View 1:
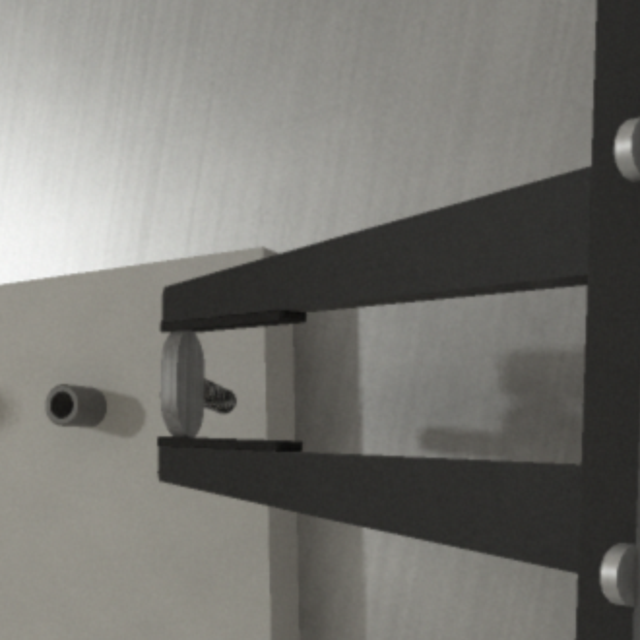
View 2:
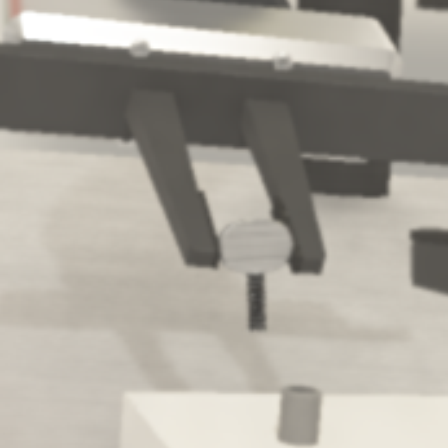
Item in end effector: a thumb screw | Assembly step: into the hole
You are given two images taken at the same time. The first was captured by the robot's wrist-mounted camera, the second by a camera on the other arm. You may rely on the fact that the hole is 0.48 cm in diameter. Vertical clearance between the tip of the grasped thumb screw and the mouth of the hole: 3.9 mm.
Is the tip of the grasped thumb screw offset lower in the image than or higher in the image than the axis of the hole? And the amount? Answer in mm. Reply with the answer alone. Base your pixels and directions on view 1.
3.1 mm higher

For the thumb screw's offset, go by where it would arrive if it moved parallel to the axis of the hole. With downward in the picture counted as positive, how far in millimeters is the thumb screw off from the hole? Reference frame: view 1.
-3.1 mm

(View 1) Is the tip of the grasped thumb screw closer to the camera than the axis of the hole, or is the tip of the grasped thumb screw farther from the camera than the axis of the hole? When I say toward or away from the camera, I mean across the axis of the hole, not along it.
Closer

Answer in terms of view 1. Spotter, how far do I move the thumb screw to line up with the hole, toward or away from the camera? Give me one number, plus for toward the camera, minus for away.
-31.3 mm

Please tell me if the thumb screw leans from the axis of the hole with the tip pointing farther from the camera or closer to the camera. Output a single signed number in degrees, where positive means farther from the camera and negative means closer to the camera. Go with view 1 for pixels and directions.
3

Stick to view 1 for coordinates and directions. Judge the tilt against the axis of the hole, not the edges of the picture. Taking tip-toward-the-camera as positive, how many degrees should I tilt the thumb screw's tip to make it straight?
3 degrees
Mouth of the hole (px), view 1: (61, 405)
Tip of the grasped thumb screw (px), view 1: (224, 401)
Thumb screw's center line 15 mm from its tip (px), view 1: (187, 386)
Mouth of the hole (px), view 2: (302, 389)
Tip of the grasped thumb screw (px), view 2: (257, 330)
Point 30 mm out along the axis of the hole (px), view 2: (316, 220)
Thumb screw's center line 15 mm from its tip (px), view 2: (254, 254)
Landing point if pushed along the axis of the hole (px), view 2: (255, 349)
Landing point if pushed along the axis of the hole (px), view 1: (234, 403)
